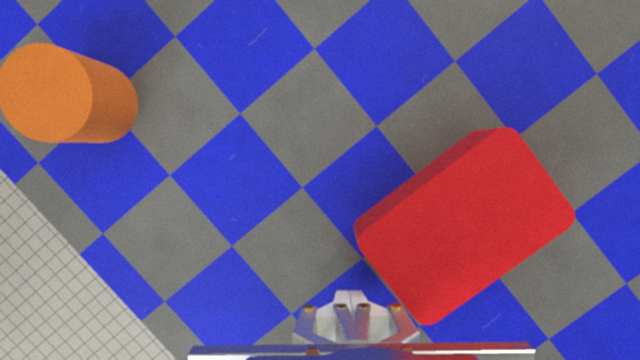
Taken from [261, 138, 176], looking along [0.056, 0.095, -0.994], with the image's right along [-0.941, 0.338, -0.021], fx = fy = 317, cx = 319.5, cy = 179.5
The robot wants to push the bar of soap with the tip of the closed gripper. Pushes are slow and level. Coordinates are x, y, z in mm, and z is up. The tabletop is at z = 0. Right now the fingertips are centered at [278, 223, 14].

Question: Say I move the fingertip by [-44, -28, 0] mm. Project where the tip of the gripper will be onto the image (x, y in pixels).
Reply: [412, 230]

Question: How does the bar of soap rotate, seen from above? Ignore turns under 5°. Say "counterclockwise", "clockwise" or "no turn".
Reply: clockwise
